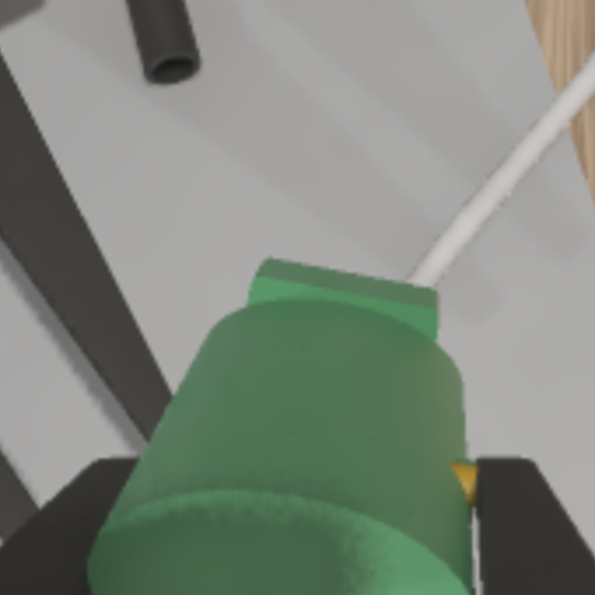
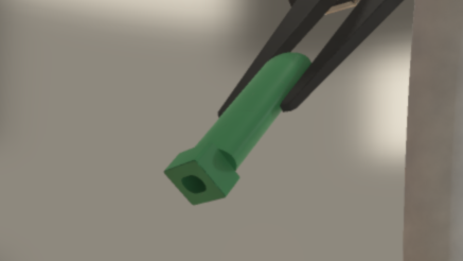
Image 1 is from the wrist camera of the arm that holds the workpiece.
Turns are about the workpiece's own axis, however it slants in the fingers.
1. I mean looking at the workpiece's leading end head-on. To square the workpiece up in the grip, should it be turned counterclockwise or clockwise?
clockwise
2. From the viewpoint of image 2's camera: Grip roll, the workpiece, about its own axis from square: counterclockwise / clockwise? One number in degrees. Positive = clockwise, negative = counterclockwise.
-10.8
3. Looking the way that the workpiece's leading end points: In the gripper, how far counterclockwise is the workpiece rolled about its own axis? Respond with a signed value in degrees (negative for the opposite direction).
-10.8
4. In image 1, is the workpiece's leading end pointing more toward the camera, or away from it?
away
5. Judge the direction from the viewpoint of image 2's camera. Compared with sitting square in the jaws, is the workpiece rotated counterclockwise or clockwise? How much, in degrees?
counterclockwise, 10.8 degrees
